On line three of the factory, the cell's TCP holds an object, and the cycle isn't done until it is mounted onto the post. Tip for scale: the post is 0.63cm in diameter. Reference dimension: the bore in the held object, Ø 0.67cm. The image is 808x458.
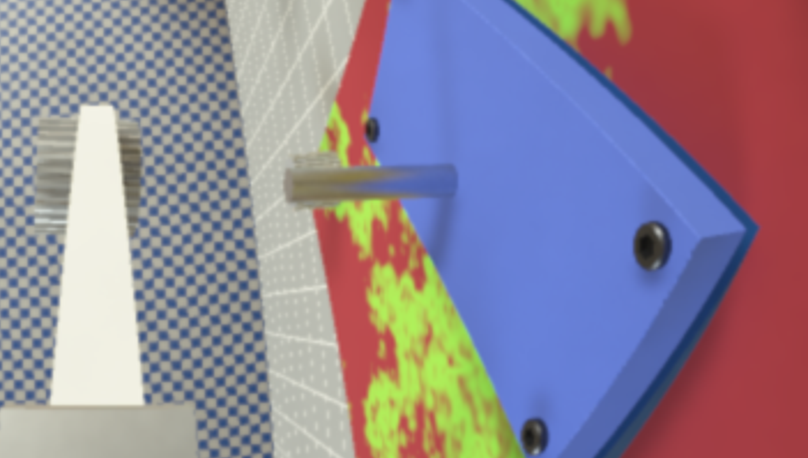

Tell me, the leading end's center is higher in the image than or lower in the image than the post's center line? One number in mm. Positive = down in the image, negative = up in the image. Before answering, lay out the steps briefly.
Leading end at [134, 179], post at [288, 185]
Gap along the axis ≈ 27.0 mm
Pushed straight on, it lands at [285, 177]
Its miss has a component of 8.6 px up in the image
Scale that way ≈ 5.65 px/mm
Offset = 8.6 / 5.65 = 1.5 mm
Final answer: -1.5
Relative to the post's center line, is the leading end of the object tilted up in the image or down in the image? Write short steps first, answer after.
Leading end at [134, 179]
10 mm back along its center line: [76, 176]
If it were straight, that would be at [76, 179]
The difference has a component of 2.1 px up in the image
At about 5.76 px/mm, that's 2.1 / 5.76 = 0.4 mm
Its tail end leans asin(0.4 / 10) = 2° that way, so its leading end points down in the image
Final answer: down
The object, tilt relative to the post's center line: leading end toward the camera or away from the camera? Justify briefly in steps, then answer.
If it were straight, the object would be seen about 87° from end-on
It's seen about 83° from end-on
Its tail end leans 87 - 83 = 4° toward the camera, so its leading end points away from the camera
Final answer: away
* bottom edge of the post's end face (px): [288, 203]
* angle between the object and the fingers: 90°
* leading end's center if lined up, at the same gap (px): [134, 187]
